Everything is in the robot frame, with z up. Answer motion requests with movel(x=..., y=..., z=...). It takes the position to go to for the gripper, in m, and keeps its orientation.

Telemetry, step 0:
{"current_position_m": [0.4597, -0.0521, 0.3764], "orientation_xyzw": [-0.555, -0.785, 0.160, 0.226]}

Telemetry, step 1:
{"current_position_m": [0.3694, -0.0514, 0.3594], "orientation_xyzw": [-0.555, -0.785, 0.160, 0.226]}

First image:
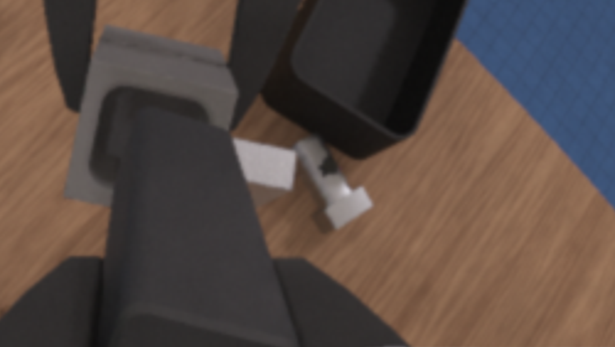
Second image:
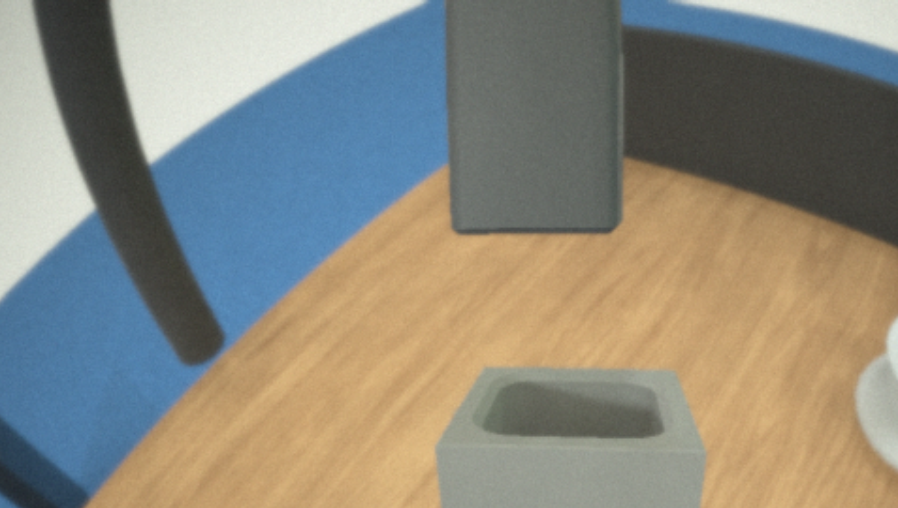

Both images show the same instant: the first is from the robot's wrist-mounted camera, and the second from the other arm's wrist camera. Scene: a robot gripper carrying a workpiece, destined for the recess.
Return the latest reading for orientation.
[-0.555, -0.785, 0.160, 0.226]
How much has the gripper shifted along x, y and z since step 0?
[-0.0903, 0.0007, -0.0170]
